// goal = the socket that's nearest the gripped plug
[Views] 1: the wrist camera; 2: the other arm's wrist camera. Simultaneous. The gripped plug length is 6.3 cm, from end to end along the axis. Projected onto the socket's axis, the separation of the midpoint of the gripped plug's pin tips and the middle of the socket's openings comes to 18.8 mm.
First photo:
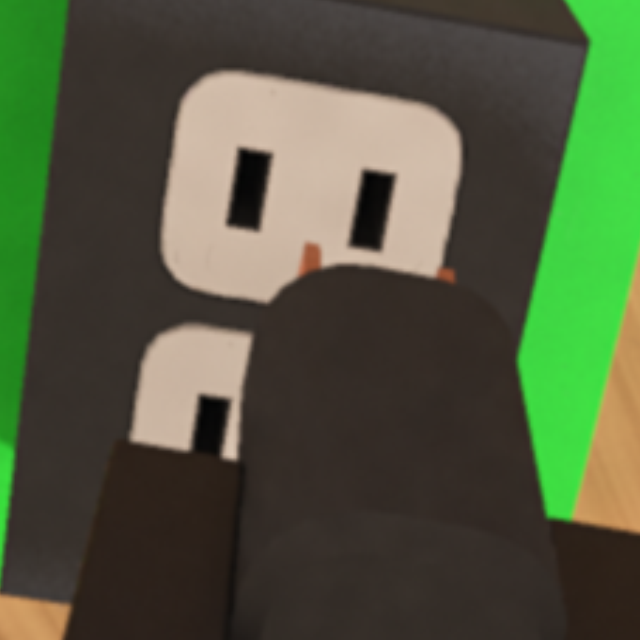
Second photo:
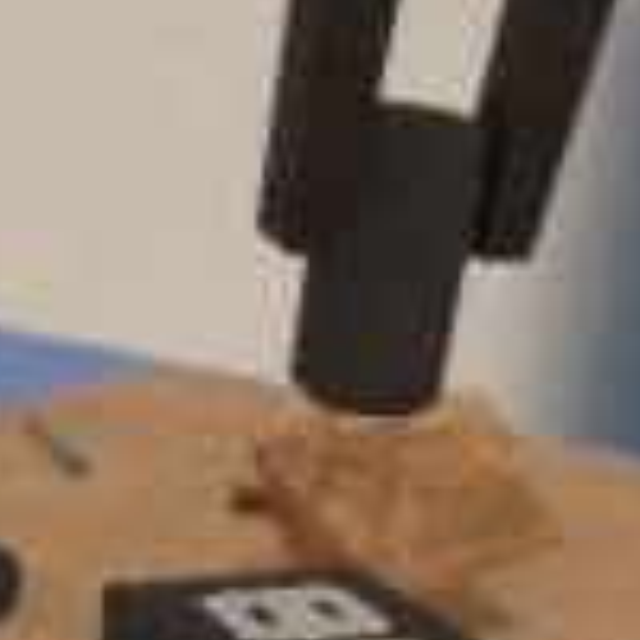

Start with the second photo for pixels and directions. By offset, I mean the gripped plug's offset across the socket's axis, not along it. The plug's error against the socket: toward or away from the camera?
Away
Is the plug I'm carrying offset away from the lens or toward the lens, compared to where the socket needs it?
It's offset away from the lens.
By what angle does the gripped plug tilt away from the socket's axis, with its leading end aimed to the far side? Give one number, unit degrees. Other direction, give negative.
5
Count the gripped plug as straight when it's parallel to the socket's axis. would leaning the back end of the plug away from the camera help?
yes
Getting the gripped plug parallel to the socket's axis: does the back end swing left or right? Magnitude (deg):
3° left
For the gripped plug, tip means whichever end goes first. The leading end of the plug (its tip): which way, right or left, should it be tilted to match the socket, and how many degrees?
Right, 3°
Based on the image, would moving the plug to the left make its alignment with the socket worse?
No
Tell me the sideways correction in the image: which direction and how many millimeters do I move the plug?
Left, 5.8 mm
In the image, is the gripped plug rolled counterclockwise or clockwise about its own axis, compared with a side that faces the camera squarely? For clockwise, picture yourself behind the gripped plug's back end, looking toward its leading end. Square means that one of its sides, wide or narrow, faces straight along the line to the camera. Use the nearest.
Counterclockwise
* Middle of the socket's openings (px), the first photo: (310, 200)
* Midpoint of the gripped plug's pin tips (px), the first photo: (372, 284)
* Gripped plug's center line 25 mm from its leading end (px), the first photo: (379, 408)
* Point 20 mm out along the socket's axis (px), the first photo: (314, 262)
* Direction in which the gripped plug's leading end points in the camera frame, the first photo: [-0.03, -0.53, 0.85]
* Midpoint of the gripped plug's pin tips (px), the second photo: (342, 507)
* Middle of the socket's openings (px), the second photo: (295, 612)
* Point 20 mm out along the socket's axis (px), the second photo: (308, 498)
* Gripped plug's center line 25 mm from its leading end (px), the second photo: (368, 360)
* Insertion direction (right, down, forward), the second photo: [-0.09, 0.93, 0.36]
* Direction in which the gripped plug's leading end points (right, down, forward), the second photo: [-0.14, 0.89, 0.44]
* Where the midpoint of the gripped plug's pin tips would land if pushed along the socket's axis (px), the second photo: (330, 613)
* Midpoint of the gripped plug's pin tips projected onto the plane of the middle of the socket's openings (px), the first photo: (364, 225)
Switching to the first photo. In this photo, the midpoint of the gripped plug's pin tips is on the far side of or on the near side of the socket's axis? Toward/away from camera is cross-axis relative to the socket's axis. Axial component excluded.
Far side
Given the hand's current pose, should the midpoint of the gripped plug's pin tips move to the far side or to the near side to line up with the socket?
Near side
